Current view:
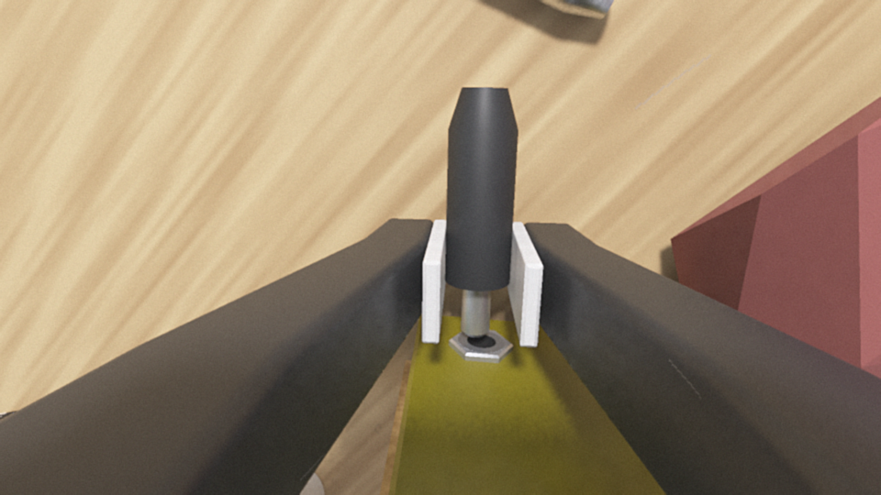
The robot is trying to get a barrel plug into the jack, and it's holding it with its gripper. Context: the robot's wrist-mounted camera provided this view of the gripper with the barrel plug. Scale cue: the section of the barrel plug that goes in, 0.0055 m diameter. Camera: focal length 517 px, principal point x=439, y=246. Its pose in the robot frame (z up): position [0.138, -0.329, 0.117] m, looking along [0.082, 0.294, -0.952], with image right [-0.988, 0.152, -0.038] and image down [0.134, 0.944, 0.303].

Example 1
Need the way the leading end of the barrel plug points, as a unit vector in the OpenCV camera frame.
[-0.02, 0.96, 0.26]
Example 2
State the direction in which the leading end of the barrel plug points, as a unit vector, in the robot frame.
[0.17, 0.98, 0.04]
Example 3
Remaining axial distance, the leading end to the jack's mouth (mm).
1.7 mm
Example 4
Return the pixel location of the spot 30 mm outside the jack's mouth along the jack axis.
x=497, y=191
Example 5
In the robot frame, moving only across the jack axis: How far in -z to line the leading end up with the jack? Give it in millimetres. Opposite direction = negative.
0.1
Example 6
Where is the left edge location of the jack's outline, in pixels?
x=466, y=339
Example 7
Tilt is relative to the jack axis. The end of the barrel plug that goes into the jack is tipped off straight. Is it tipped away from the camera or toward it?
toward
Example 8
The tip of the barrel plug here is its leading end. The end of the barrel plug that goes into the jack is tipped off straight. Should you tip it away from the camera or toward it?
away
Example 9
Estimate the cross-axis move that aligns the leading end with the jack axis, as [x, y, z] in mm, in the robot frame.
[-1.4, 0.3, -0.1]
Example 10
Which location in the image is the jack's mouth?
x=481, y=341
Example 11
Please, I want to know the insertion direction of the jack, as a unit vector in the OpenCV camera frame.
[-0.07, 0.95, 0.31]
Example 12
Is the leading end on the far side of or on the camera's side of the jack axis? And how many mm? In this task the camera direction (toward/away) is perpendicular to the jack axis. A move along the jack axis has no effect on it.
0.2 mm to the camera's side
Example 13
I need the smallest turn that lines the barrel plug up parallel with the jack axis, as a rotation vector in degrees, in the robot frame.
[-2, 1, -3]
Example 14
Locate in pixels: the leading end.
x=475, y=333
